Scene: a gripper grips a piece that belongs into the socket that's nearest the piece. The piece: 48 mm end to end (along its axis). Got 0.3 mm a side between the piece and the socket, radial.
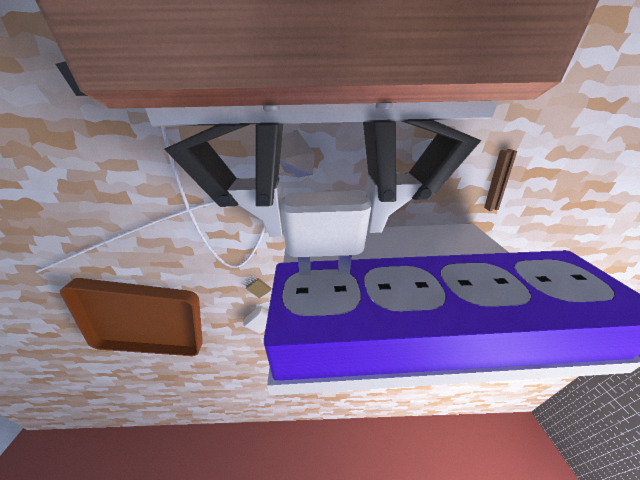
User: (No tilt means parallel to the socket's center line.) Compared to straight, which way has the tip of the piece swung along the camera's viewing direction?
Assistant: Away from the camera
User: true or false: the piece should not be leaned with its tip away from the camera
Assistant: true
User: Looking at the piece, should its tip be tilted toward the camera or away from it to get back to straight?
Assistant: toward
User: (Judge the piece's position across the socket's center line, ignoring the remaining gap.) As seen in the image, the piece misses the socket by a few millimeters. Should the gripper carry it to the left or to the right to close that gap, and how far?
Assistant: To the left, 1.9 mm
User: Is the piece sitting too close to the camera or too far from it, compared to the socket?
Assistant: Too far
